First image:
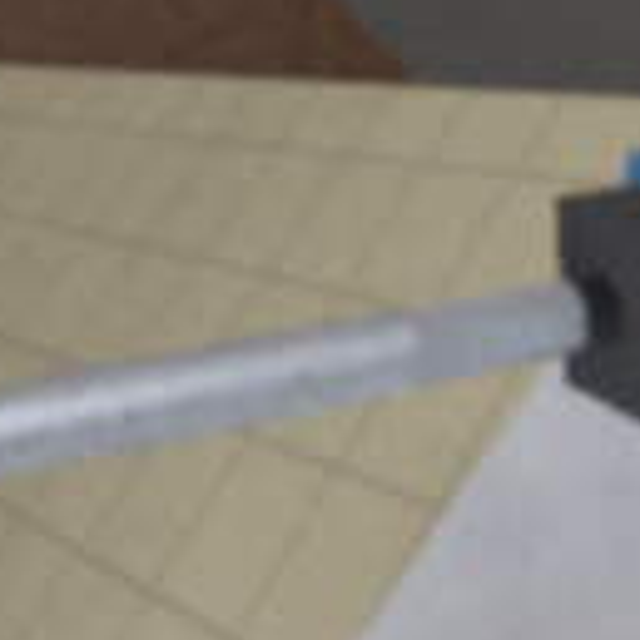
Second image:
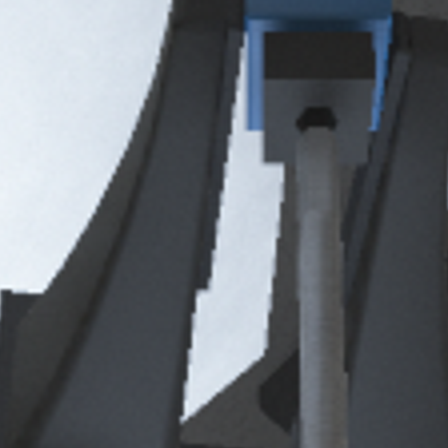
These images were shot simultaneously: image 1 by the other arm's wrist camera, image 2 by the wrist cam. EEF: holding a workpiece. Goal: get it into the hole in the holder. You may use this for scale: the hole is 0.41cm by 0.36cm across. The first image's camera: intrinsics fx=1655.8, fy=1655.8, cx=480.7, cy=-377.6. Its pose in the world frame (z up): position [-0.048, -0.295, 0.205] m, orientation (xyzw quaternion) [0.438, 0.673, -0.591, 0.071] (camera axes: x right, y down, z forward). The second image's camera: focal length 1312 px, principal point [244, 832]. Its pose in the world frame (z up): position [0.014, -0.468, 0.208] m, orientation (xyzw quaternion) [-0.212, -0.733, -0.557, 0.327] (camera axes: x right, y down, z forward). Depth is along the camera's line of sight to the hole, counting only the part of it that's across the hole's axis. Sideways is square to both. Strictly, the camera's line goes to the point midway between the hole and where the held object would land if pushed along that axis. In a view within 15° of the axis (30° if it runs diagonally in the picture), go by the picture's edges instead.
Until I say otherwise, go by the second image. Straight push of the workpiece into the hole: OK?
Yes. It's lined up and straight, so slide it straight in.
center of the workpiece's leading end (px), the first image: [570, 315]
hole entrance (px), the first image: [604, 308]
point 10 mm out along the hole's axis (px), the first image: [437, 342]
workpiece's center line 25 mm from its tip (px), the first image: [105, 410]
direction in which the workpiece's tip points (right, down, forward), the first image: [0.88, 0.02, 0.47]
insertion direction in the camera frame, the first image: [0.88, 0.02, 0.47]
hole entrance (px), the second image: [316, 123]
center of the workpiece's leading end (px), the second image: [317, 140]
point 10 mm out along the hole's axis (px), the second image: [318, 207]
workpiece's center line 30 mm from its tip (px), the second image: [323, 411]
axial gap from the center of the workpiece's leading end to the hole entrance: 2 mm
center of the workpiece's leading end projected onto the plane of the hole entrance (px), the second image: [316, 123]
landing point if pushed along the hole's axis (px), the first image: [604, 308]

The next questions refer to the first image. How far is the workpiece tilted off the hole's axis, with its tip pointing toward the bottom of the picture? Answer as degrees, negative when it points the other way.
0

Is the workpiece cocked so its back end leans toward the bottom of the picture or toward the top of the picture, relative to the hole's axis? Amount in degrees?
0°
